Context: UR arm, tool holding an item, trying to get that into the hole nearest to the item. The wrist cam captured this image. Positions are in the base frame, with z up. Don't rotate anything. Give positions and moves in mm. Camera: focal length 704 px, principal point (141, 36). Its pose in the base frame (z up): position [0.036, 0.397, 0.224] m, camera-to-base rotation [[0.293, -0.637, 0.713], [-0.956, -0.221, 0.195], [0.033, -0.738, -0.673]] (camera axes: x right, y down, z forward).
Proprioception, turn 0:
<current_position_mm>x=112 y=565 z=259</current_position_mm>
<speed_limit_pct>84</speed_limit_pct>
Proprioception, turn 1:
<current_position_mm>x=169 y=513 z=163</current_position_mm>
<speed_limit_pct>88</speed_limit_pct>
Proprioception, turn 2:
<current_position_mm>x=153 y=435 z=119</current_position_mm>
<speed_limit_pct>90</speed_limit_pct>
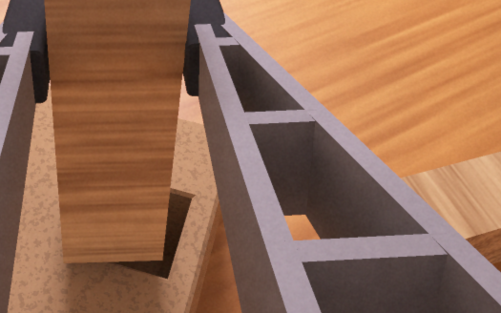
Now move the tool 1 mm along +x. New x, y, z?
x=154 y=435 z=119

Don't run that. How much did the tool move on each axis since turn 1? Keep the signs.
x=-16 y=-78 z=-44

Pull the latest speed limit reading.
90%

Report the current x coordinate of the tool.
153 mm

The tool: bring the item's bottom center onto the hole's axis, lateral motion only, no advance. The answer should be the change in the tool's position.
x=4 y=-6 z=0
